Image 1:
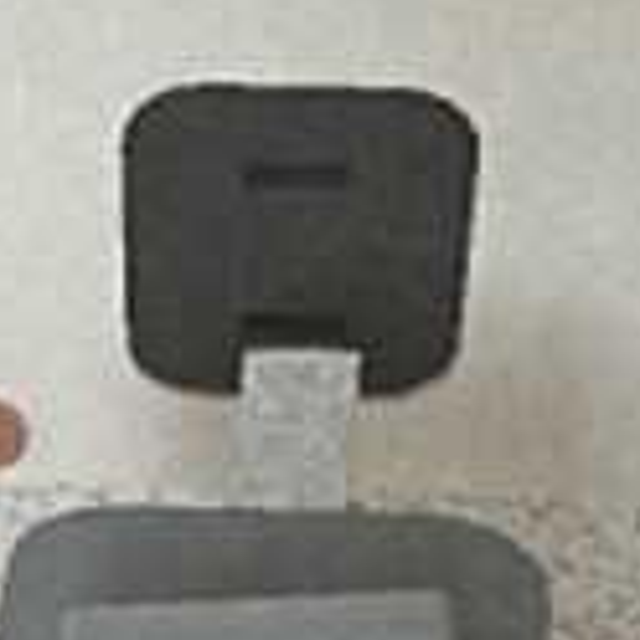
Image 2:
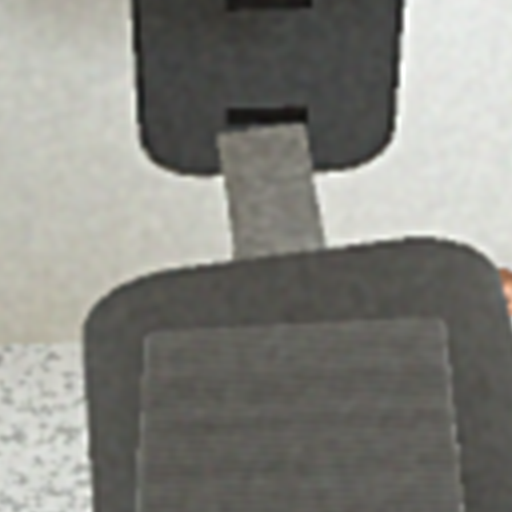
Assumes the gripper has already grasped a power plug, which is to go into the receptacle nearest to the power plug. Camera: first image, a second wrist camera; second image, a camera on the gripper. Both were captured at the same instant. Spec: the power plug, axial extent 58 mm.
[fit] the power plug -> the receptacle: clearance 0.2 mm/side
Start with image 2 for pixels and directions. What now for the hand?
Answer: Swing the power plug's rear end 4 deg to the left, pivoting on its tip. Roll it 4 deg clockwise, as seen from its rear end. Shift the power plug 0.9 mm to the right and 0.6 mm further from the camera. Then slide it straight in.
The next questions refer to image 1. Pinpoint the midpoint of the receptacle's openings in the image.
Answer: (296, 252)
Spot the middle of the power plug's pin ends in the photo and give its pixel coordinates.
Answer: (308, 432)
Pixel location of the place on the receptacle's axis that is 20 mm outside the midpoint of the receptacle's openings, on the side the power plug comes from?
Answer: (292, 489)
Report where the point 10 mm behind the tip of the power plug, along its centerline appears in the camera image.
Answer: (295, 562)
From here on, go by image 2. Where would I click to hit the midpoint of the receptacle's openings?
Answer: (267, 59)
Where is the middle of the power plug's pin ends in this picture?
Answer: (266, 191)
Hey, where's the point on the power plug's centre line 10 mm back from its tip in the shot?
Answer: (283, 293)
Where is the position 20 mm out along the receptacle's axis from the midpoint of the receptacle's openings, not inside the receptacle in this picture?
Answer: (282, 245)
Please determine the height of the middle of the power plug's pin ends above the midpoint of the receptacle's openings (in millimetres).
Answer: 15.0 mm
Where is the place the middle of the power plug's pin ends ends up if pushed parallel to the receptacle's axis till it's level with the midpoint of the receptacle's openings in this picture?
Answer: (256, 55)
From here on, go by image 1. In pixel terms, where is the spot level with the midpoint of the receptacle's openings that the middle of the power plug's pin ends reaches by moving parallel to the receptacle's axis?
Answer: (310, 258)
